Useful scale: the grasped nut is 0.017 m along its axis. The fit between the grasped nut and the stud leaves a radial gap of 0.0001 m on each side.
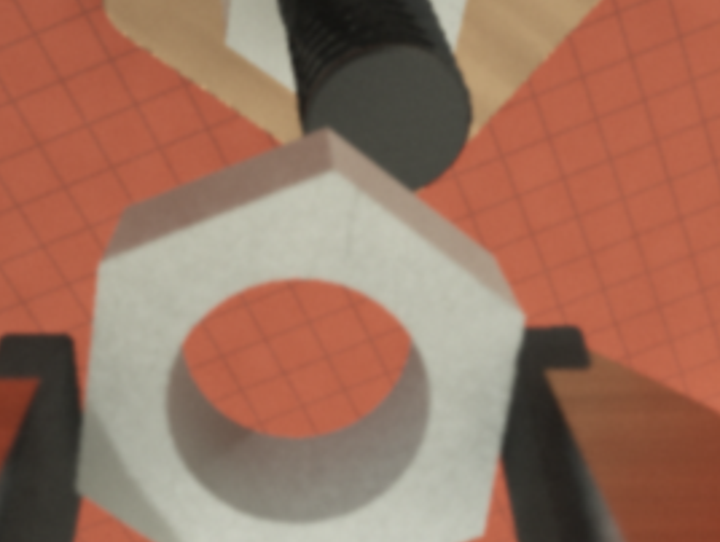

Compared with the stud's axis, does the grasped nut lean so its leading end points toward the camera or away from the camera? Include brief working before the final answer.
Leading end at x=297, y=331
10 mm back along its center line: x=298, y=371
If it were straight, that would be at x=306, y=401
The difference has a component of 27.4 px toward the camera
At about 9.71 px/mm, that's 27.4 / 9.71 = 2.8 mm
Its back end leans asin(2.8 / 10) = 16° that way, so its leading end points away from the camera
Answer: Away

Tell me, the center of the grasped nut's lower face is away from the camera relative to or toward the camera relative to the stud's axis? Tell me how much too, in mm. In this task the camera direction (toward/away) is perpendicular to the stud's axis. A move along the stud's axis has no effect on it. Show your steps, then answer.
Leading end at x=297, y=331, stud at x=388, y=126
Gap along the axis ≈ 38.9 mm
Pushed straight on, it lands at x=270, y=131
Its miss has a component of 19.4 px toward the camera
Scale that way ≈ 7.94 px/mm
Offset = 19.4 / 7.94 = 2.4 mm
Answer: Toward, 2.4 mm
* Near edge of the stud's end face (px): x=375, y=53
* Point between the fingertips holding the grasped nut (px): x=295, y=396
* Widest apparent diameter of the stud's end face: 160 px
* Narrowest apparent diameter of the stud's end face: 141 px
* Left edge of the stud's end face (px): x=310, y=142
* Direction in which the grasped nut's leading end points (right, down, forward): [-0.08, -0.28, 0.96]
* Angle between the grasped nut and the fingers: 16 degrees
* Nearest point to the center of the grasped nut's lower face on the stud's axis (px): x=446, y=322
